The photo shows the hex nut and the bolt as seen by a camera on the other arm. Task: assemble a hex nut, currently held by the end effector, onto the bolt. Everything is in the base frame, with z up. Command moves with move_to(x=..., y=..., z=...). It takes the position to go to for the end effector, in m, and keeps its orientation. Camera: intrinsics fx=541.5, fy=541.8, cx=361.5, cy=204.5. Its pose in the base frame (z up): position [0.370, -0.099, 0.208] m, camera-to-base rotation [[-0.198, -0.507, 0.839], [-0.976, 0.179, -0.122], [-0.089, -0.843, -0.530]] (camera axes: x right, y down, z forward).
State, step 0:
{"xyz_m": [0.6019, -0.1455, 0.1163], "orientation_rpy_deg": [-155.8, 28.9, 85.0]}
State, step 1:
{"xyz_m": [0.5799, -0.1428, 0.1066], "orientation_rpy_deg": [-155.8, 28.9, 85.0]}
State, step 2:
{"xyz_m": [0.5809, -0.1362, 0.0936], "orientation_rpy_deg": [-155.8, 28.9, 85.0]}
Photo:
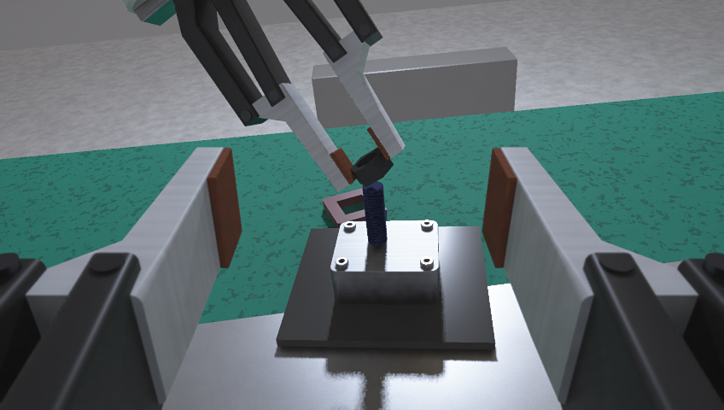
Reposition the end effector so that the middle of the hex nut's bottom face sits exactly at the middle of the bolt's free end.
move_to(x=0.5834, y=-0.1342, z=0.0867)
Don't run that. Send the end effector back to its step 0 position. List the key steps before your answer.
Now at [0.5809, -0.1362, 0.0936]
Move by [0.0210, -0.0093, 0.0227]
x: 0.5809 + 0.0210 = 0.6019
y: -0.1362 - 0.0093 = -0.1455
z: 0.0936 + 0.0227 = 0.1163
Answer: move_to(x=0.6019, y=-0.1455, z=0.1163)
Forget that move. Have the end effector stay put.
move_to(x=0.5809, y=-0.1362, z=0.0936)
